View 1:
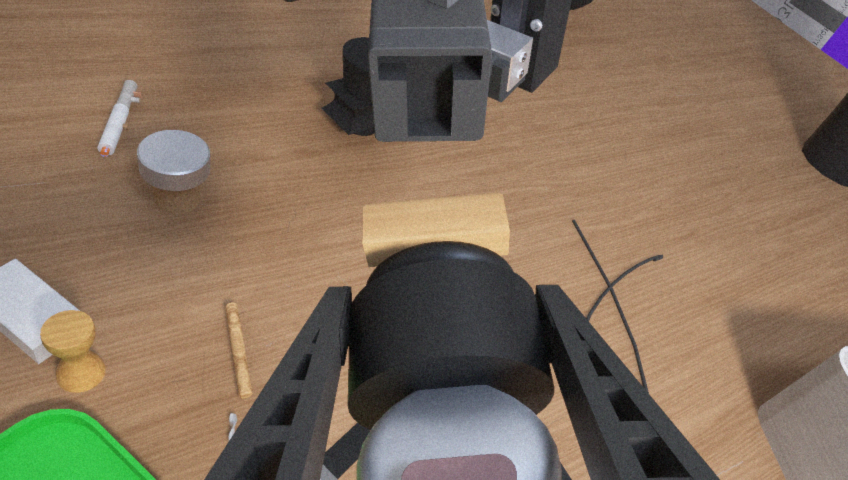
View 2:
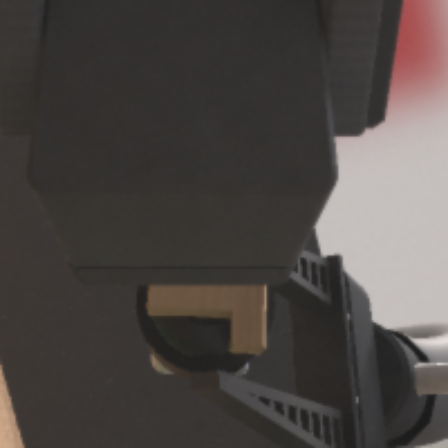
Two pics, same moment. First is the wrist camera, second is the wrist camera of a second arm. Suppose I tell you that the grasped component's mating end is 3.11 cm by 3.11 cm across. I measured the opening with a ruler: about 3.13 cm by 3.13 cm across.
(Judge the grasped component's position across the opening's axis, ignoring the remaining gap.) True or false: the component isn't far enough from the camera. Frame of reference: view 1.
True
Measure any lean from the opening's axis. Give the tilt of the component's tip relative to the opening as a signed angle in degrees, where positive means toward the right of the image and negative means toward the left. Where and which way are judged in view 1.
-2°
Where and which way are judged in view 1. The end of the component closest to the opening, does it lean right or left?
It leans left.
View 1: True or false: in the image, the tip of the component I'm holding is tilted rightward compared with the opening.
False
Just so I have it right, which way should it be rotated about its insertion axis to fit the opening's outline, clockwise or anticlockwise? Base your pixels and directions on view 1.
Clockwise
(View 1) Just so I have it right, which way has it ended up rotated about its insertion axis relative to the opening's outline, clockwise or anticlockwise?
Anticlockwise
